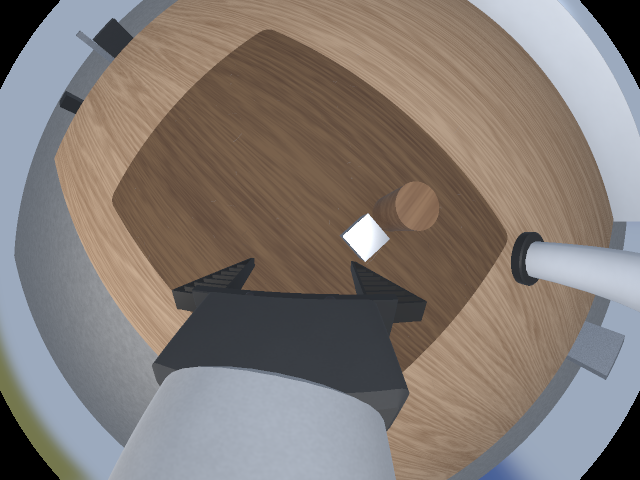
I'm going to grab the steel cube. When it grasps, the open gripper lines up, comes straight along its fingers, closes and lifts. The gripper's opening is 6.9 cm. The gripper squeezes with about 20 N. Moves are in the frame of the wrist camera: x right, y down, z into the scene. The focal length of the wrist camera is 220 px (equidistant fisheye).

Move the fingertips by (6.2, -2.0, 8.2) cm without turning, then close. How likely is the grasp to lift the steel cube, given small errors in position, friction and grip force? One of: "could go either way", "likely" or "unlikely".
likely

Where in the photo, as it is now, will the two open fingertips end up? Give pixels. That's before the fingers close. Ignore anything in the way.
(333, 236) and (394, 238)

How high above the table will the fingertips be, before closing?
2.0 cm

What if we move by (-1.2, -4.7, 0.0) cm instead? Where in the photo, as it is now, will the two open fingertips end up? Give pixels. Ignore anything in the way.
(240, 198) and (334, 199)

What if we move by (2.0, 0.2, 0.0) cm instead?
(281, 265) and (377, 267)

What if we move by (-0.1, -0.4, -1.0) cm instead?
(248, 257) and (351, 261)

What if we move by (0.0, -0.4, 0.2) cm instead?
(255, 256) and (350, 259)
